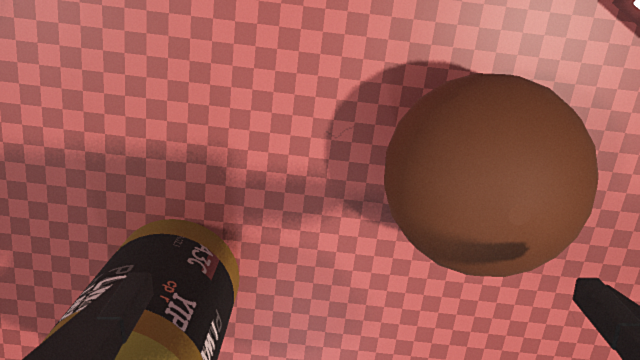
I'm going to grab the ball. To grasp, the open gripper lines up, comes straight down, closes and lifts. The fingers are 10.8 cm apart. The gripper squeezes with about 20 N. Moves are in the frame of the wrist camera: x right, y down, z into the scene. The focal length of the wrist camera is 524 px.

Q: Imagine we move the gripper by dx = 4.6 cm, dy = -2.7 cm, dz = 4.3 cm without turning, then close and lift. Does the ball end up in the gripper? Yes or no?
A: Yes

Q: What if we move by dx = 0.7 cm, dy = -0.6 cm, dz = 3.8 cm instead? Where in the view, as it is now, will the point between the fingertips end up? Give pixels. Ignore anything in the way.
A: (372, 243)

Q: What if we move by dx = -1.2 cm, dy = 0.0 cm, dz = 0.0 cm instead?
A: (316, 286)
